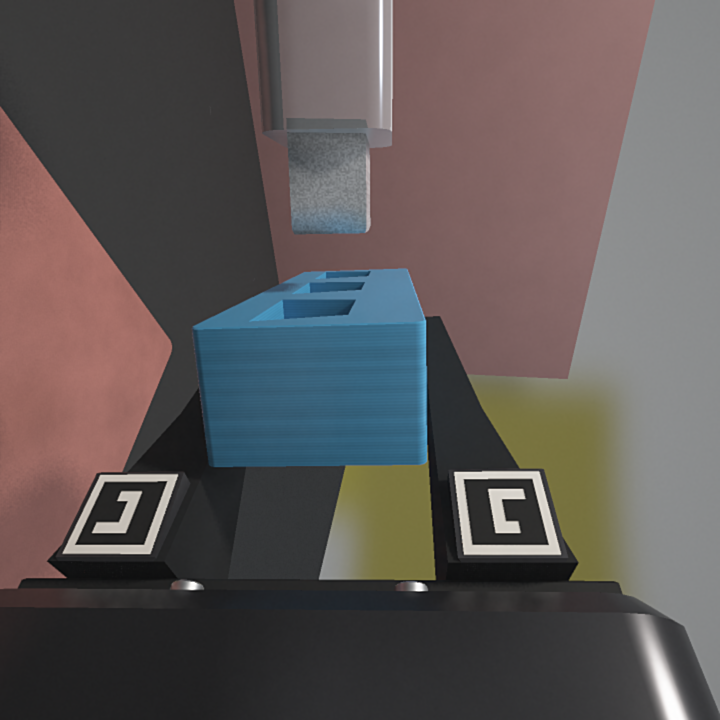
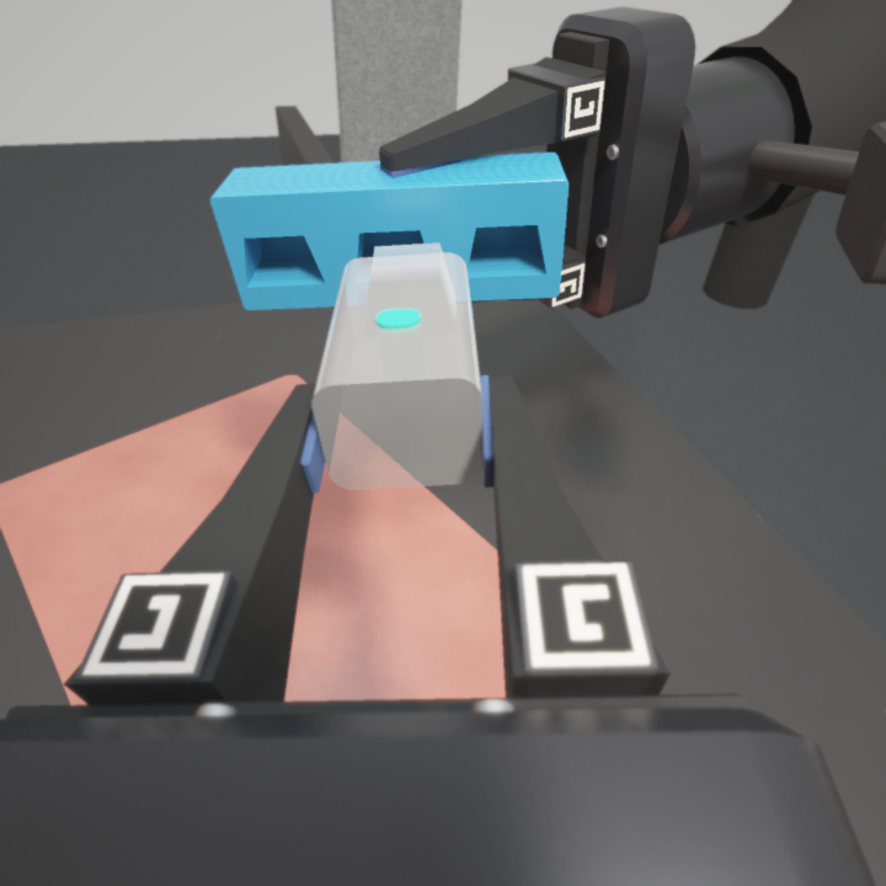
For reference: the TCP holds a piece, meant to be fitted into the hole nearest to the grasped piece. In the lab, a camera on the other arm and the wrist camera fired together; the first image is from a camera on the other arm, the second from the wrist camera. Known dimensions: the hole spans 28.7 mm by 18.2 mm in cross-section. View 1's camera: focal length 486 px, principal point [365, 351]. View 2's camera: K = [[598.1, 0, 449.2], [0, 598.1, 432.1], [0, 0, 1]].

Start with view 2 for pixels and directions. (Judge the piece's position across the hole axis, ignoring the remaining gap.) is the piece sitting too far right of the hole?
yes
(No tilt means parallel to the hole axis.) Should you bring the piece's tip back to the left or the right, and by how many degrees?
The right, 2°
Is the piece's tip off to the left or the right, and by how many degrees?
The left, 2°
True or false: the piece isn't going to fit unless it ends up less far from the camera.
False
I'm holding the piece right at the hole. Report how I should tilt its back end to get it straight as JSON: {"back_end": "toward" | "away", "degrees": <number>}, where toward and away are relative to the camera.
{"back_end": "away", "degrees": 2}
